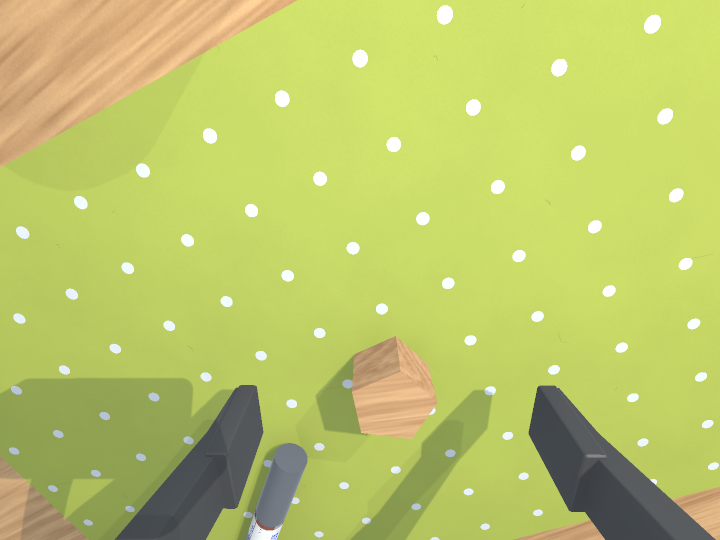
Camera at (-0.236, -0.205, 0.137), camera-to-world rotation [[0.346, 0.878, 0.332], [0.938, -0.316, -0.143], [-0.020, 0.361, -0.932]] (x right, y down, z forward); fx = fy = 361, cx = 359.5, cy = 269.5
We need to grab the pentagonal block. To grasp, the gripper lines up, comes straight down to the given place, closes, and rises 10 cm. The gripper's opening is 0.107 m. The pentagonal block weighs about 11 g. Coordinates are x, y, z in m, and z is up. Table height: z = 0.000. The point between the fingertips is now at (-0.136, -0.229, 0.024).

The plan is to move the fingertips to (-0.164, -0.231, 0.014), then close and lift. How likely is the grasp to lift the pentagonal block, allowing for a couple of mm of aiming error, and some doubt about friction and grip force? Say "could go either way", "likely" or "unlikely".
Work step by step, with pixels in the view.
Open fingertips: (233, 339) and (503, 338)
Their height above the table: 0.014 m
Way in: clear.
The fingers overlap it by 0.011 m from their tips.
They only catch its edge, so the first finger pushes it aside.
Answer: unlikely
